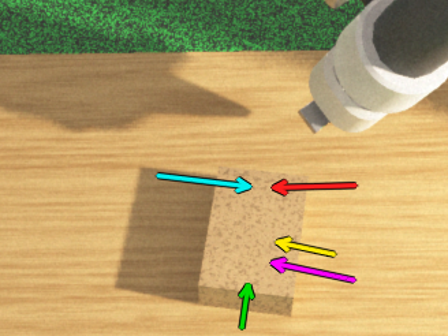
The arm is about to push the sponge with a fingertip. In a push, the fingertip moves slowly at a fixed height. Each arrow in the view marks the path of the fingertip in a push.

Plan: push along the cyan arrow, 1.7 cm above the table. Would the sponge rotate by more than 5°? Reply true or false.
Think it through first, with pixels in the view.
The push goes from [158, 175] to [248, 186].
In the view, it goes mostly right.
The center of mass is at [254, 239].
The push's line passes above the center of mass.
Pushing right, above the center of mass, turns it clockwise.
Answer: true
